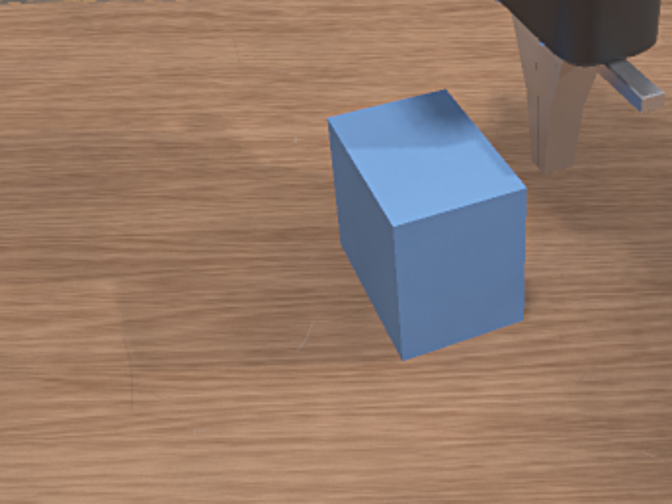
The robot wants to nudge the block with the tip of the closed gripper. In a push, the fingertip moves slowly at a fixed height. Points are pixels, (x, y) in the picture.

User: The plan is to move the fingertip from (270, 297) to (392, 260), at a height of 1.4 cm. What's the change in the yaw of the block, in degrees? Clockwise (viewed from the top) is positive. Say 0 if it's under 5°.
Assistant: 0
